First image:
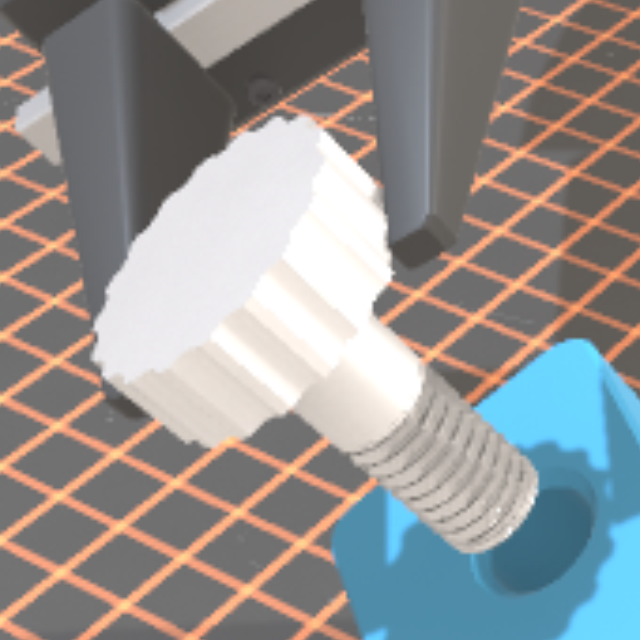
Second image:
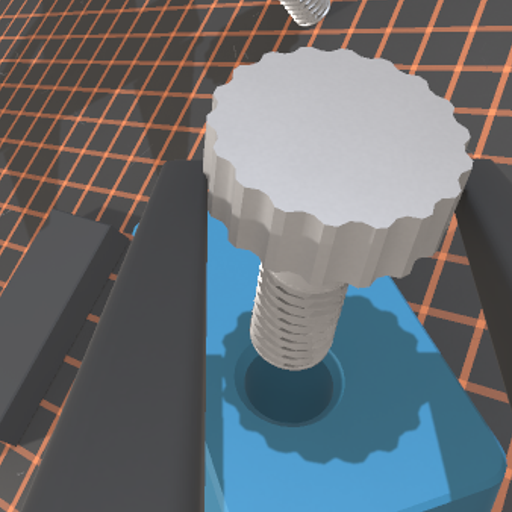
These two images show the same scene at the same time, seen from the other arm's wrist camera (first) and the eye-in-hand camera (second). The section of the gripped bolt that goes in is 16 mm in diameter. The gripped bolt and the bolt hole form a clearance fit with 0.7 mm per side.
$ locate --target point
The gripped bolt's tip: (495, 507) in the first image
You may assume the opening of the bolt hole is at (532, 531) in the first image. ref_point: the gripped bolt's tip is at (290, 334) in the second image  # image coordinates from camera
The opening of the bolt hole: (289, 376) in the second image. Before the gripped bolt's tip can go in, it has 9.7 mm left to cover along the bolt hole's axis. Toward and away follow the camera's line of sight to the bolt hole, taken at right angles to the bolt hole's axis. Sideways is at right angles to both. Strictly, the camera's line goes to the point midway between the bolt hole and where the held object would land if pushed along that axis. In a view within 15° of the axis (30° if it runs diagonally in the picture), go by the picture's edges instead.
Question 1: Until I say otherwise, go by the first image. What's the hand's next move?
Swing the gripped bolt's rear end 6.9° toward the camera, pivoting on its leading end. Move the gripped bolt 1.2 mm up in the image and 2.1 mm away from the camera. Then push it straight in.

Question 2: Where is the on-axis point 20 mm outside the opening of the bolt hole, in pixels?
(450, 453)

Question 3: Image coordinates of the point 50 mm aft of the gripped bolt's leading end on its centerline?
(225, 265)

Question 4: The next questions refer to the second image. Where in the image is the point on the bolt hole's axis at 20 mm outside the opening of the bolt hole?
(294, 308)

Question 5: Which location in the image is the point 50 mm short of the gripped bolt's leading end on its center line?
(335, 142)

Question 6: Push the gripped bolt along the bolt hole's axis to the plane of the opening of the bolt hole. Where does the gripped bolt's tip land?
(287, 366)

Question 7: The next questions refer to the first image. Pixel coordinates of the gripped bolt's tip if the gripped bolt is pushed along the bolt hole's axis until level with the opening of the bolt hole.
(534, 544)

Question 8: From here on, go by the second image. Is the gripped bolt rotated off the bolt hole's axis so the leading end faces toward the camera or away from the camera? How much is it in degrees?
away, 4.5°

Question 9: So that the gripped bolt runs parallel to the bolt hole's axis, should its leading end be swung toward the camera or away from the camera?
toward

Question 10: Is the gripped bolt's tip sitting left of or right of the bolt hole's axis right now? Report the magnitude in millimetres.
left, 0.5 mm
